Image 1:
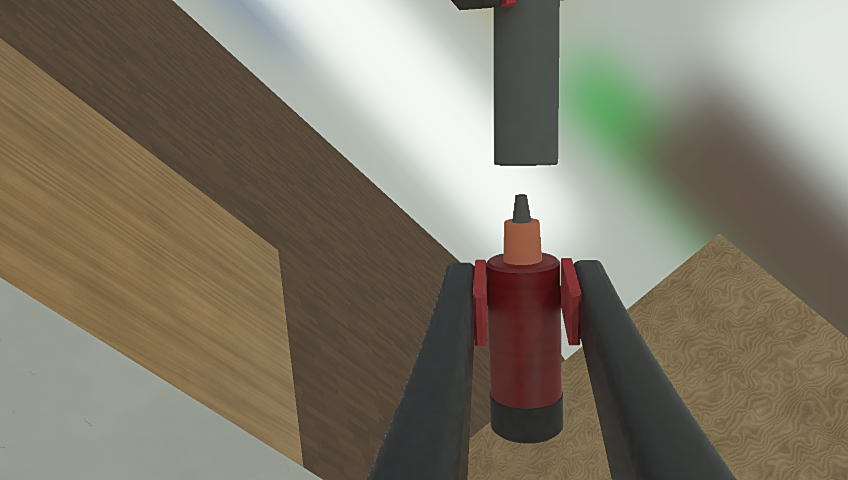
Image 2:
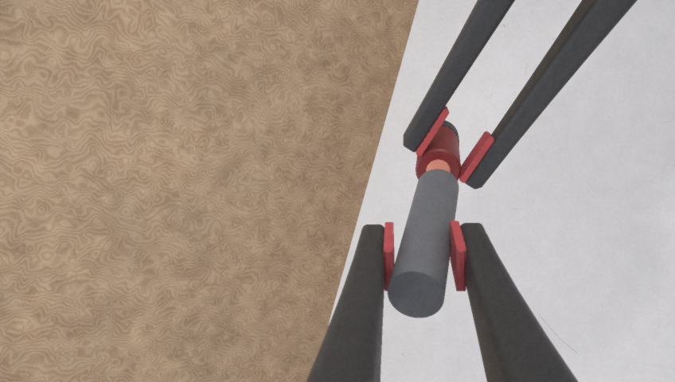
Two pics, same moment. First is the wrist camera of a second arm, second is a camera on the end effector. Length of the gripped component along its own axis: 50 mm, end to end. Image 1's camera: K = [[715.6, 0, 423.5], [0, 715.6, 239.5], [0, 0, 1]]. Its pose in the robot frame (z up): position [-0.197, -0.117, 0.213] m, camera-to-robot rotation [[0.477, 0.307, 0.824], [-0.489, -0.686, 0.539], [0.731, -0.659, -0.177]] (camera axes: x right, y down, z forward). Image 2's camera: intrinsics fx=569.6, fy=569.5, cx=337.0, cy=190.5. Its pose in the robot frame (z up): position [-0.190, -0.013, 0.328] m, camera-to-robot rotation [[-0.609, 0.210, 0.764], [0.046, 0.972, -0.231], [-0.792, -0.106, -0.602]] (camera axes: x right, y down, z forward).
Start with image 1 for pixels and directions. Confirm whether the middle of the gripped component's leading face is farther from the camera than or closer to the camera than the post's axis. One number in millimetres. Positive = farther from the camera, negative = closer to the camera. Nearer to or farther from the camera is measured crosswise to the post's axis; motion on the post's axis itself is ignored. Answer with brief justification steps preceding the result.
Image 1: leading end at [525, 164], post at [521, 195]
Image 2: leading end at [437, 187], post at [437, 185]
Let g be the gap along the axis, d the offset away from image 1's camera, and s the offset to the right in image 1
s ≈ 0.9 mm
In image 1 it looks 5.3 mm out along the axis: 0.98 g + 0.18 d = 5.3
In image 2 it looks 0.5 mm out along the axis: 0.37 g + 0.77 d - 0.52 s = 0.5
Solving: g = 5.7 mm, d = -1.5 mm
=> -1.5
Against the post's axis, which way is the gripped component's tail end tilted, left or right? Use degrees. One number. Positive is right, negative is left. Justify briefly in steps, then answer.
Leading end at [525, 164]
20 mm back along its center line: [526, 49]
If it were straight, that would be at [522, 48]
The difference has a component of 3.2 px right
At about 5.87 px/mm, that's 3.2 / 5.87 = 0.5 mm
Its tail end leans asin(0.5 / 20) = 1° that way, so its leading end points left
=> 1
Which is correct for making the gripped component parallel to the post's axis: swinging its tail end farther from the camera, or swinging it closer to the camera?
closer
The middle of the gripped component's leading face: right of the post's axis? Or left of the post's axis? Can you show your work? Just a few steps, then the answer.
Leading end at [525, 164], post at [521, 195]
Gap along the axis ≈ 5.6 mm
Pushed straight on, it lands at [526, 196]
Its miss has a component of 5.2 px right
Scale that way ≈ 5.6 px/mm
Offset = 5.2 / 5.6 = 0.9 mm
=> right
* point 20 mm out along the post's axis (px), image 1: [518, 82]
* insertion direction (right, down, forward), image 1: [0.06, 0.97, 0.23]
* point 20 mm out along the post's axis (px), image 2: [437, 214]
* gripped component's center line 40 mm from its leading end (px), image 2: [421, 268]
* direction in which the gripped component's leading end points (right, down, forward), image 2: [0.24, -0.44, 0.86]
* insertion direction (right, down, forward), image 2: [0.17, -0.38, 0.91]
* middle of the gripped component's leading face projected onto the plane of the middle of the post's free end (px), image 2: [438, 179]
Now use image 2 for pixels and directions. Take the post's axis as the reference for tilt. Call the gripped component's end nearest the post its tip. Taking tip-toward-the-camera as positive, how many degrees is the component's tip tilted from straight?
4 degrees
